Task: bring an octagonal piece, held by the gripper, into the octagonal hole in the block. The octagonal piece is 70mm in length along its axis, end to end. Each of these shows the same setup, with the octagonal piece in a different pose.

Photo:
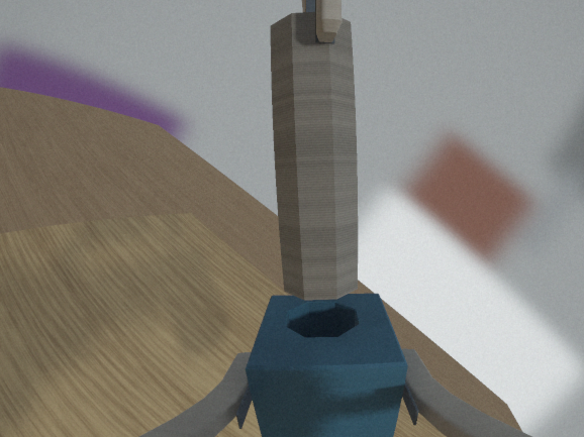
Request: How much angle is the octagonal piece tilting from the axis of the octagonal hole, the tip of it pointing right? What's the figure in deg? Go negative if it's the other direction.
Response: 0.6
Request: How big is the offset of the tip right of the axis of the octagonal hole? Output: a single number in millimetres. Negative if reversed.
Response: 0

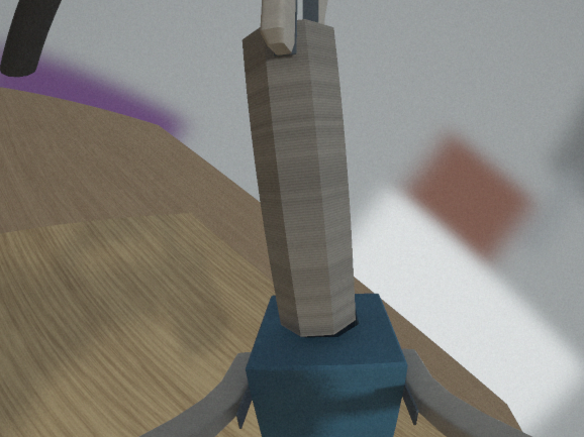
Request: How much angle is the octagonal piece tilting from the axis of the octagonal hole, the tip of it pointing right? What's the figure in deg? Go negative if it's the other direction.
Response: 3.8
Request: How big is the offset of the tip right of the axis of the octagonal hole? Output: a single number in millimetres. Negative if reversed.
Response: -1

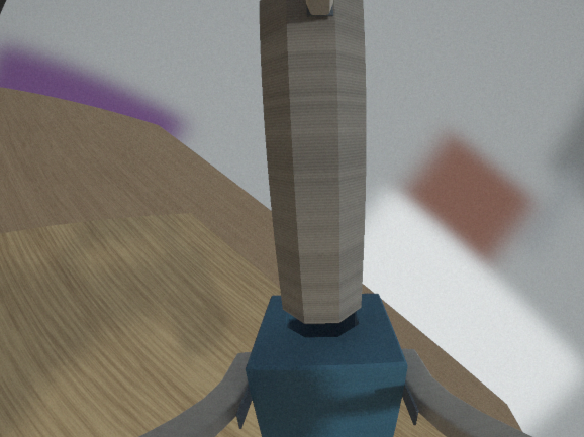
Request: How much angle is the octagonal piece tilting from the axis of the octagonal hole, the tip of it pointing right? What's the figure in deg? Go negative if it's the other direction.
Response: 0.4
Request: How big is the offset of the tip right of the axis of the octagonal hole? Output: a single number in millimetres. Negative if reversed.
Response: 0

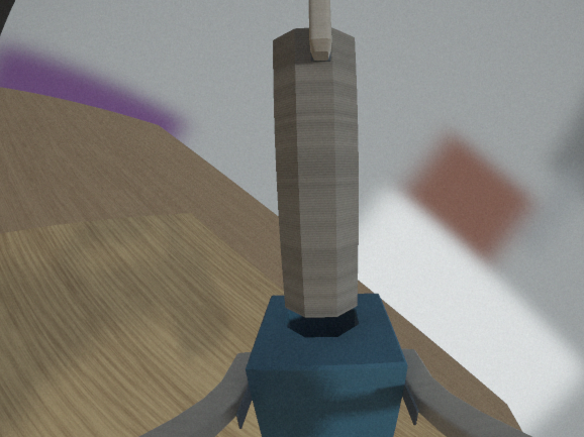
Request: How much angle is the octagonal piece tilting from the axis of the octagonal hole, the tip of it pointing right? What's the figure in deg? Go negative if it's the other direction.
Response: 0.0
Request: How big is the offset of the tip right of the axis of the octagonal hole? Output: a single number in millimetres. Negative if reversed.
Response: 0

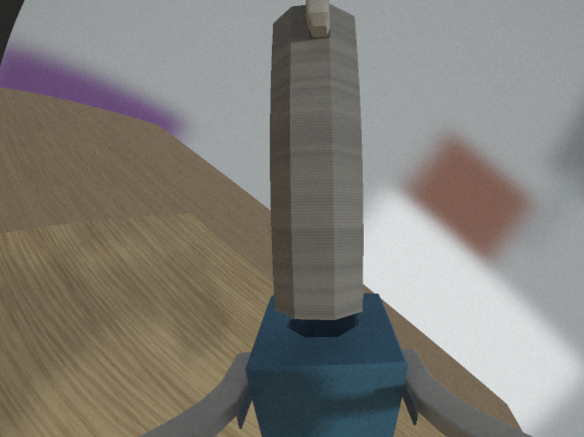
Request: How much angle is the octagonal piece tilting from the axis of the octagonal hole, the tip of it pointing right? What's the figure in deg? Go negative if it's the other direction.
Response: -0.6
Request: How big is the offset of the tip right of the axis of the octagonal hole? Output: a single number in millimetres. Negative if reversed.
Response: 0

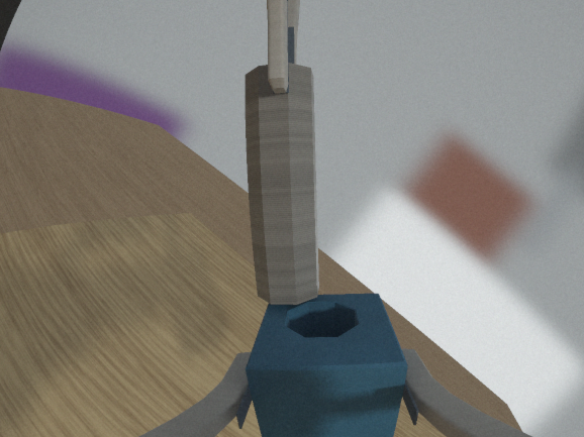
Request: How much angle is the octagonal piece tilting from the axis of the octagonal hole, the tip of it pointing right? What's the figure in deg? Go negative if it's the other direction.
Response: -0.2
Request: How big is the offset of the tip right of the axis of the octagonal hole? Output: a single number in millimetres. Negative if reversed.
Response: -10

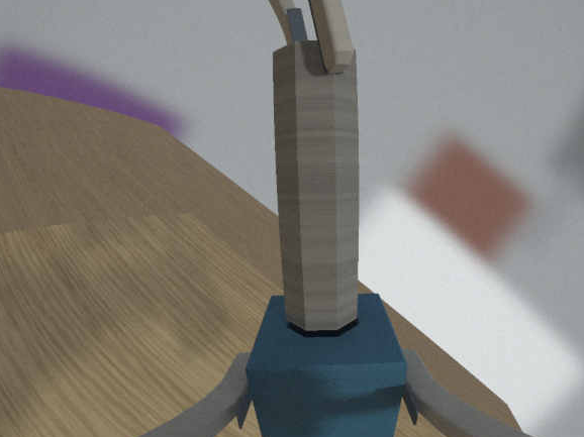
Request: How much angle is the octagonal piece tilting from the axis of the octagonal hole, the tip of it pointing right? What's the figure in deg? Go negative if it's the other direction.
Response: 0.0
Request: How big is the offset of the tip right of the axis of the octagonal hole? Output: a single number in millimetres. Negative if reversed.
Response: 0

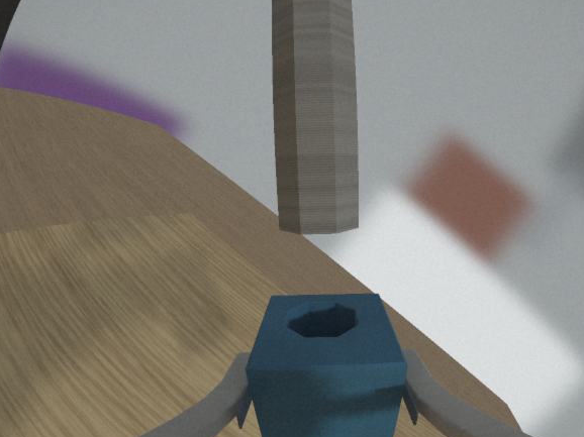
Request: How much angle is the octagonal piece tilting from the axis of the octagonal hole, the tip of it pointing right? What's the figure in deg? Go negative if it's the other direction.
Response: 0.2
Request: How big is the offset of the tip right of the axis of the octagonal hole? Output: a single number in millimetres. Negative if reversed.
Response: 0
